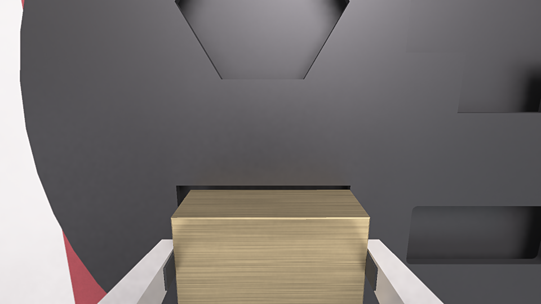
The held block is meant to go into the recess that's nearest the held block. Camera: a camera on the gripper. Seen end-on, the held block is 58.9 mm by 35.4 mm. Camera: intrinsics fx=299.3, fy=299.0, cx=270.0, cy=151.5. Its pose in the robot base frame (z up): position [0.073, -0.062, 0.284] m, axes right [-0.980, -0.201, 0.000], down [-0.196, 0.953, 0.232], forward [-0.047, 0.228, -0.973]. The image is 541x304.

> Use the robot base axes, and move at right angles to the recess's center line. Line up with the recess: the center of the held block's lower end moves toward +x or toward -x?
+x

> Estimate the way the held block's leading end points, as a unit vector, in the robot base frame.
[0.00, 0.00, -1.00]

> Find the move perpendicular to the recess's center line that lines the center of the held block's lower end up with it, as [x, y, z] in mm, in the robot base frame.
[2.3, 1.9, 0.0]

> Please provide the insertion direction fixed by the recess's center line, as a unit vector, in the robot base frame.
[0.00, 0.00, -1.00]

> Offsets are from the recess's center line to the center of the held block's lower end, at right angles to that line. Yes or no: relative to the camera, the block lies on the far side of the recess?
No

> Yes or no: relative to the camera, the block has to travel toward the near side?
No

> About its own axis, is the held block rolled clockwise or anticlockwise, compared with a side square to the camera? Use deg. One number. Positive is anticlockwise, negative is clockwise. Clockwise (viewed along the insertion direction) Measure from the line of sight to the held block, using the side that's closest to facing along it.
0
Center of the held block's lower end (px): (270, 232)
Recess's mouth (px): (263, 235)
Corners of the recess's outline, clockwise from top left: (176, 185), (350, 185), (344, 282), (183, 282)
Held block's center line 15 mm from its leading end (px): (270, 254)
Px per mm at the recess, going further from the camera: 2.3
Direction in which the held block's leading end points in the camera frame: [0.00, -0.23, 0.97]
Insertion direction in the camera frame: [0.00, -0.23, 0.97]

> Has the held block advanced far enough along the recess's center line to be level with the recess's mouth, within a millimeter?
Yes
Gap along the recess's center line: 0 mm
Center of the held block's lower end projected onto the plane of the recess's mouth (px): (270, 232)
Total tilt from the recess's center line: 0°
